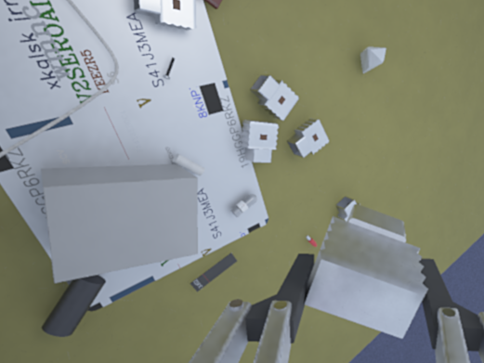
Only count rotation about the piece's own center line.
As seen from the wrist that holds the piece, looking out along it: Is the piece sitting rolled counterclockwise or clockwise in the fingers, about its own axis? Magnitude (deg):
18° clockwise
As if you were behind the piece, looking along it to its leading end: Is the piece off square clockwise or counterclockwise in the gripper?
clockwise
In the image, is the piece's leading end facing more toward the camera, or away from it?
away
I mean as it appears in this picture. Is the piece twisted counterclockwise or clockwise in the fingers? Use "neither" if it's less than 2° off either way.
clockwise
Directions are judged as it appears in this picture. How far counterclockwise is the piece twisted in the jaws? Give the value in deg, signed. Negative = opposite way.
-18
